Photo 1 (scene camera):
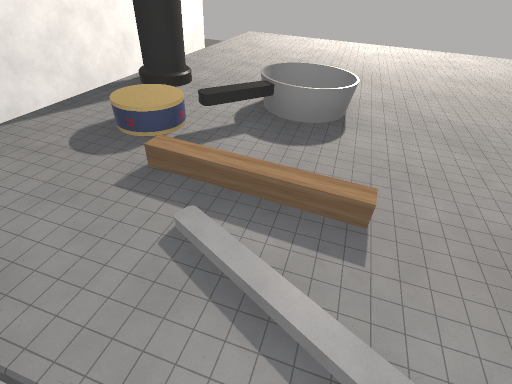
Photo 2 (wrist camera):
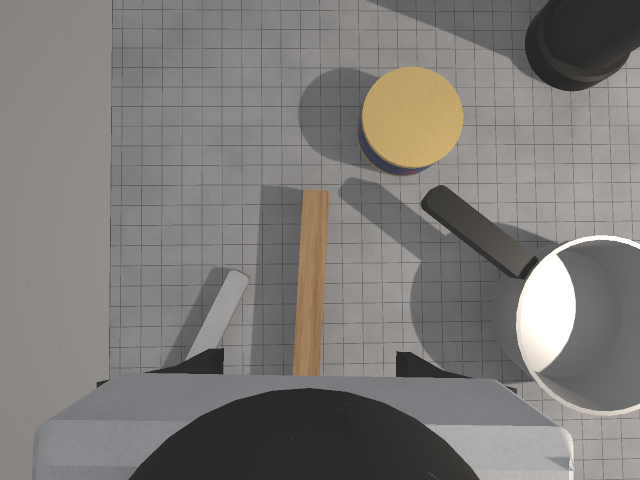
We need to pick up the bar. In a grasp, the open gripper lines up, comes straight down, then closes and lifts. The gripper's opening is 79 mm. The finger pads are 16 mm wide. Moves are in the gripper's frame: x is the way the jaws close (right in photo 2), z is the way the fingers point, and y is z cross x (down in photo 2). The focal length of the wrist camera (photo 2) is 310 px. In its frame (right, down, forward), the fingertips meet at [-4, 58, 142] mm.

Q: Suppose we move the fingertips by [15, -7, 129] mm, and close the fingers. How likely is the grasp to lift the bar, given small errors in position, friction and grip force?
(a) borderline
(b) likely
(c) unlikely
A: b
